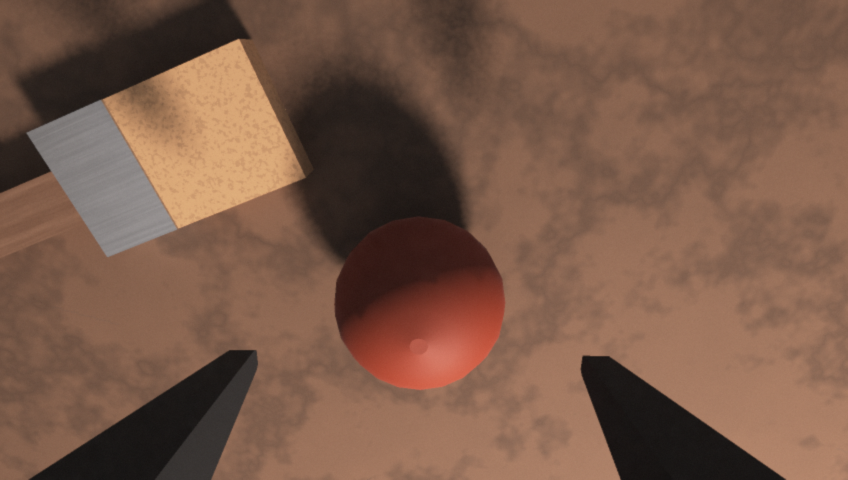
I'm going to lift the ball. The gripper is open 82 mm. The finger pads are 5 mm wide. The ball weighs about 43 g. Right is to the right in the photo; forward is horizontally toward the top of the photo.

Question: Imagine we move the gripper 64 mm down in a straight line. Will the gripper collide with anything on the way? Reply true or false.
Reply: true
